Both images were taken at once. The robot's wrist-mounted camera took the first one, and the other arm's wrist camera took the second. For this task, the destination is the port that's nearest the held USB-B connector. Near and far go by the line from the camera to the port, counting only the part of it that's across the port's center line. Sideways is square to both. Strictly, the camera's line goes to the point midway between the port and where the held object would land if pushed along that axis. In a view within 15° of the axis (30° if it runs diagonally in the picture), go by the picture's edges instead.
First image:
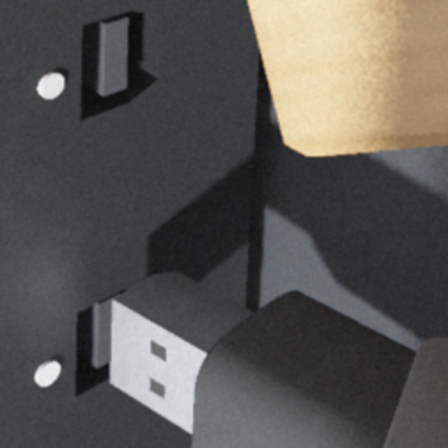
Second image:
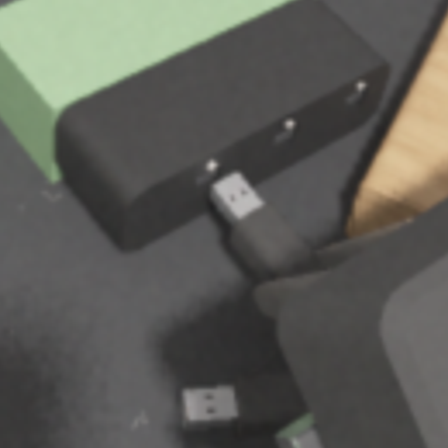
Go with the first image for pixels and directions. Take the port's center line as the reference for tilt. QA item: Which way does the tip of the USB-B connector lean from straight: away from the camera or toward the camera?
The tip leans 4° toward the camera.
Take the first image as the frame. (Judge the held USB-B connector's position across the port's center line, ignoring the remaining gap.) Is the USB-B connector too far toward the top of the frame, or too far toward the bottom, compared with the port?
Too far toward the top
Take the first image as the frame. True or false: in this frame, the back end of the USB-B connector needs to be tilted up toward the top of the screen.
False
